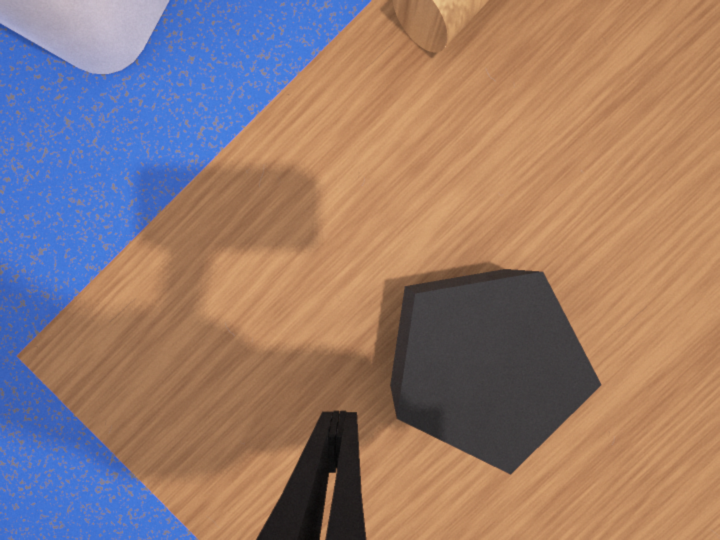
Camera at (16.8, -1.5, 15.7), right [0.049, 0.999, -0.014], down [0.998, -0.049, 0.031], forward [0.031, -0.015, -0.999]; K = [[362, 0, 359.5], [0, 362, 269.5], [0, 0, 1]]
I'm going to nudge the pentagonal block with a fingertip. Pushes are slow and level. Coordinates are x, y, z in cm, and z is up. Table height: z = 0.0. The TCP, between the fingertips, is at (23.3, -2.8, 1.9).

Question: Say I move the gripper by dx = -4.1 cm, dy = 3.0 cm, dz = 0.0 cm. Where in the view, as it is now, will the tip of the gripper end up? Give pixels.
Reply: (411, 318)

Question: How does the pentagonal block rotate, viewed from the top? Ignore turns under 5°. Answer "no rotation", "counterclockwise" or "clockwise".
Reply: clockwise

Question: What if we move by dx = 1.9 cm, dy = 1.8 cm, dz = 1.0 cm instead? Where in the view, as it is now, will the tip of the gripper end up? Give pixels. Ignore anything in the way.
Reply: (389, 488)

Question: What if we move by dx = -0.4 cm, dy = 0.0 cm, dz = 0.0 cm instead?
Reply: (339, 415)
